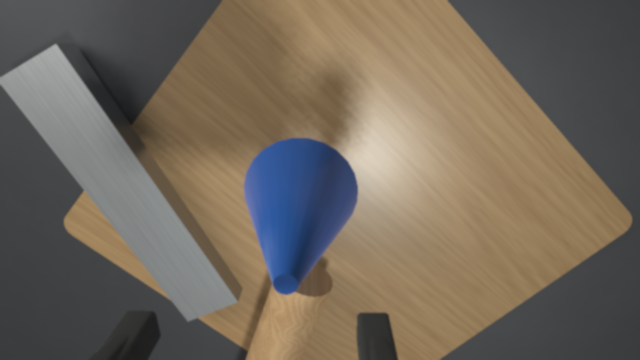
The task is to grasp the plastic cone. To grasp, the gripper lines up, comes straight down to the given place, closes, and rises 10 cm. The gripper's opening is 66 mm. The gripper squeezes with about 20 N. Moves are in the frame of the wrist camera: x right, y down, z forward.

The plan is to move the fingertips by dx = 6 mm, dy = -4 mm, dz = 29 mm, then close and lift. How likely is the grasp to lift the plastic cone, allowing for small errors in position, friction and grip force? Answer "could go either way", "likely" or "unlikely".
could go either way

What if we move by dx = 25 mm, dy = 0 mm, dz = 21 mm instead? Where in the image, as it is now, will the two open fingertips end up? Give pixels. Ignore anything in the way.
(245, 302) and (414, 303)

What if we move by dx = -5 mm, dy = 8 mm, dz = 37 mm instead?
(185, 308) and (336, 310)
